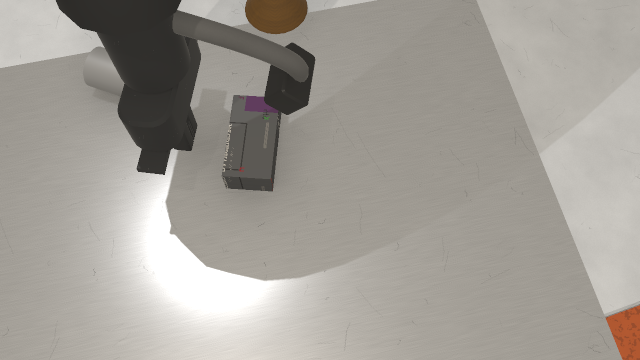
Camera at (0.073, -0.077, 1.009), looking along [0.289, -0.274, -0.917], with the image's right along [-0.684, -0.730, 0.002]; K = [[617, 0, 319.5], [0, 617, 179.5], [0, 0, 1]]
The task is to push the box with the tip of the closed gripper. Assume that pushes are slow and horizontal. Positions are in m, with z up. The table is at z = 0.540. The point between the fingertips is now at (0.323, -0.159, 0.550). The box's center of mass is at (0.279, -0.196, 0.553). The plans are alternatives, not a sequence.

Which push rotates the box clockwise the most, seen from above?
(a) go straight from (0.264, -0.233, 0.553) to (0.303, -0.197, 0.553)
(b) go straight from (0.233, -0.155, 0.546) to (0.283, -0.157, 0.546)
(b)

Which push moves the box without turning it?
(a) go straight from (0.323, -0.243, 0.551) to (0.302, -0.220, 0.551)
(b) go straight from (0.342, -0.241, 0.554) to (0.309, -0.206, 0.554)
(a)

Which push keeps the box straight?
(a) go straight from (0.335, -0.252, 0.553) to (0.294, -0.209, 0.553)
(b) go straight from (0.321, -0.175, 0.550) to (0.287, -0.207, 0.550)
(a)

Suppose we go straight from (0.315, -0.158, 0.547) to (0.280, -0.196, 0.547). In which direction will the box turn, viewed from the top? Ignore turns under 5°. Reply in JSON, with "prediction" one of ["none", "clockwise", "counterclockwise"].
{"prediction": "none"}

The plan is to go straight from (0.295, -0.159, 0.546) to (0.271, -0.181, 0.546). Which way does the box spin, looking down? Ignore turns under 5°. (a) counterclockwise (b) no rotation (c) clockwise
a

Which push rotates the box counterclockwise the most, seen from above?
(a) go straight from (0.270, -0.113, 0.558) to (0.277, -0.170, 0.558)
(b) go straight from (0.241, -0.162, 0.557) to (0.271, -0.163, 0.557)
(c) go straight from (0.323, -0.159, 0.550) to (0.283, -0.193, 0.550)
(a)
